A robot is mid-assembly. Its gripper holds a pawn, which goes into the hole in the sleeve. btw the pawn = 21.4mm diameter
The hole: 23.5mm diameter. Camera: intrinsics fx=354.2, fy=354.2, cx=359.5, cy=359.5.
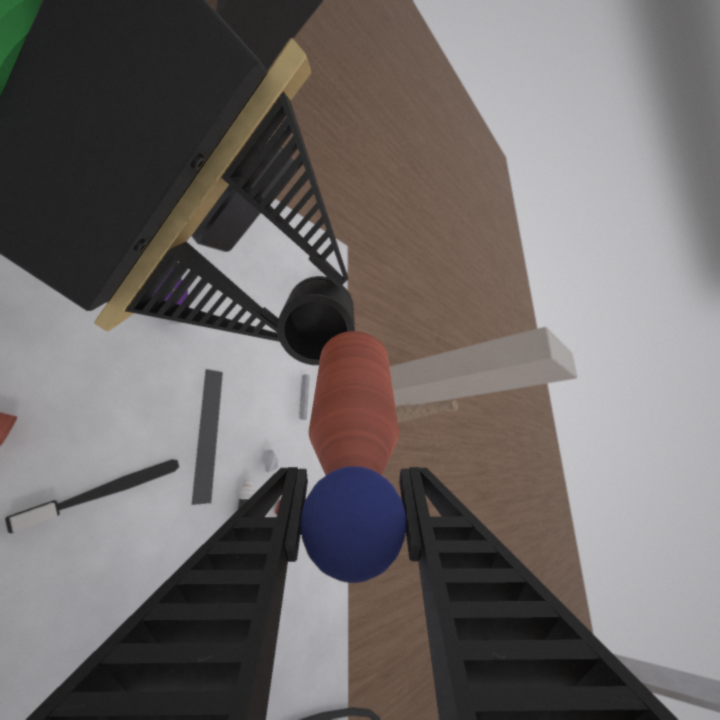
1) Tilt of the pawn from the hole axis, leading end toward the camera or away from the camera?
toward

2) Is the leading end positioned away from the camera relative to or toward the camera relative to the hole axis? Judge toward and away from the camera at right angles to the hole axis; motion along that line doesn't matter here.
toward
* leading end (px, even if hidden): (354, 360)
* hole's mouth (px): (316, 332)
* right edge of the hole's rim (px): (347, 334)
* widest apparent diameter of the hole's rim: 63 px
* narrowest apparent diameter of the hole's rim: 57 px
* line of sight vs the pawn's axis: 32°
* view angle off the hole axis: 24°
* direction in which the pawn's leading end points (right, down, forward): [-0.01, -0.53, 0.85]
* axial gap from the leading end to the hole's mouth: 24.1 mm
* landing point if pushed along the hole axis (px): (353, 330)
